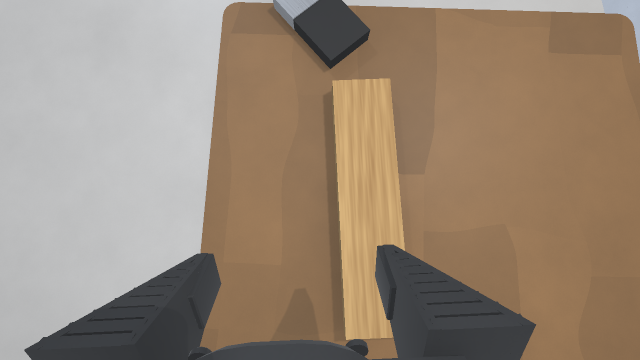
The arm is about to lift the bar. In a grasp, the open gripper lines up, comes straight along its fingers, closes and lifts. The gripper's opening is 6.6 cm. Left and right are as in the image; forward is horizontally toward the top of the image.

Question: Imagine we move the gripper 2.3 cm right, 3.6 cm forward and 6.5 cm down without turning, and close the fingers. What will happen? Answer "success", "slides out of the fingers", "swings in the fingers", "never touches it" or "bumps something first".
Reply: bumps something first
